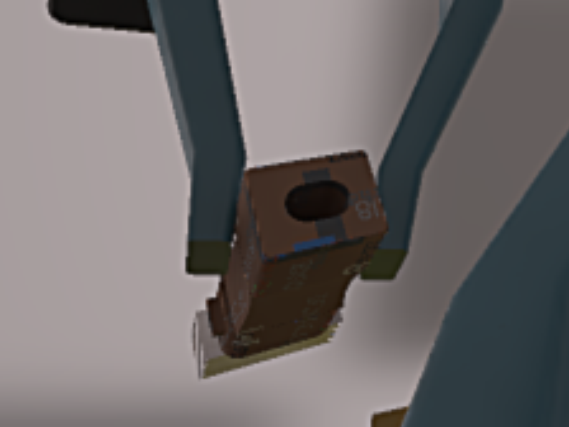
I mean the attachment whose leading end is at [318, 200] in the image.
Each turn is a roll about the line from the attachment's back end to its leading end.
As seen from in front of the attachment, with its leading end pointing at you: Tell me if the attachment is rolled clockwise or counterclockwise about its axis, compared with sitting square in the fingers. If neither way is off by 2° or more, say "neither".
Counterclockwise
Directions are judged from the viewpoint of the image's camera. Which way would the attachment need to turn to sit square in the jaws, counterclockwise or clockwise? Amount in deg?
Clockwise, 19°
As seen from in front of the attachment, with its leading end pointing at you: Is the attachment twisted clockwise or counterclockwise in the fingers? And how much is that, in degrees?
Counterclockwise, 19°
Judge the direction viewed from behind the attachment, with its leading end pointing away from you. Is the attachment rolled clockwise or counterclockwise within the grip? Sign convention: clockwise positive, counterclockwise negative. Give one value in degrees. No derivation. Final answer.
19
